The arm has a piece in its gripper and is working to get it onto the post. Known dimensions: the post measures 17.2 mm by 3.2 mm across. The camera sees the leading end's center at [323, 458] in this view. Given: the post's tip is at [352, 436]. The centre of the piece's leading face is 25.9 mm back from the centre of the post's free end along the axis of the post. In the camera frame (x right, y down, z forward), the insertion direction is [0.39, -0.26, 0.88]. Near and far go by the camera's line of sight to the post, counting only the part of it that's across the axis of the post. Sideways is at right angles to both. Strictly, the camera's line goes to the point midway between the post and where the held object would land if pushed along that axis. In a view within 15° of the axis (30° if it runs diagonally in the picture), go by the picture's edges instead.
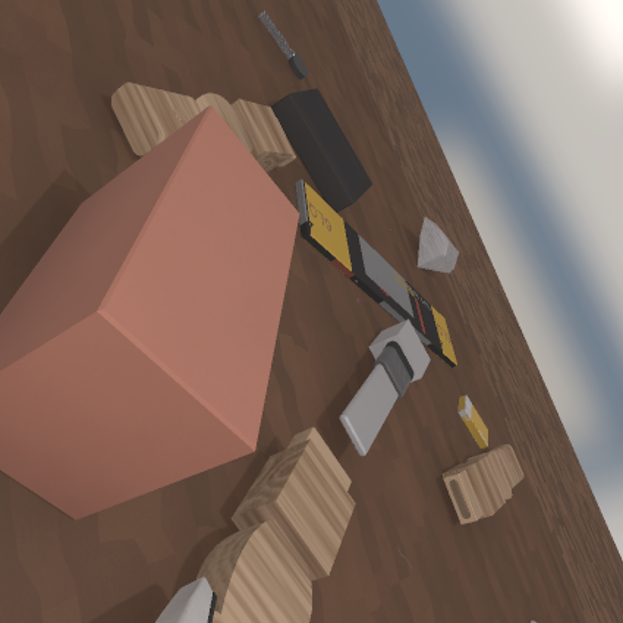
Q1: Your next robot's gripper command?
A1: Swing the piece's back end 4.6° to the left and 3.3° nearer to the camera, pivoting on its leading end. Roll it 3.1° clockwise, as seen from its back end. Shift the piece 4.2 mm to the right and 3.1 mm further from the camera. Then guide it straight on.
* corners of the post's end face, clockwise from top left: [340, 419], [344, 417], [364, 454], [360, 455]
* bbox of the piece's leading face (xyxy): [294, 426, 352, 489]
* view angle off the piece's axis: 38.3°
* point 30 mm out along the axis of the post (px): [325, 478]
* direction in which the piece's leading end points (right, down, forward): [0.35, -0.35, 0.87]
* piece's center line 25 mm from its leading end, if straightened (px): [294, 500]
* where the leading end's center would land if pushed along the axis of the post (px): [346, 423]
